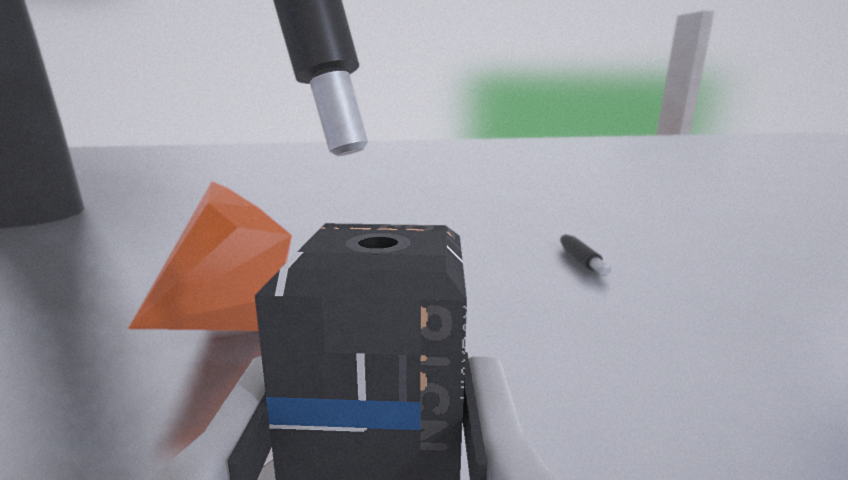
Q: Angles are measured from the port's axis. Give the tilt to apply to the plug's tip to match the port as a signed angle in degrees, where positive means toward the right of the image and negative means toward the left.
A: -14°
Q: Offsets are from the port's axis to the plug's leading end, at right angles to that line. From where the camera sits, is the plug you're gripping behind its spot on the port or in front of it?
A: Behind
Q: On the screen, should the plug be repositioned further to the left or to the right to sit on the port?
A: It should be repositioned further to the right.
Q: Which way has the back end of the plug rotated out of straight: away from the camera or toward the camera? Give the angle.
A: Away from the camera, 13°
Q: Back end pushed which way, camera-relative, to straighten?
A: Toward the camera.
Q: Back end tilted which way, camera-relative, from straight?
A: Away from the camera.
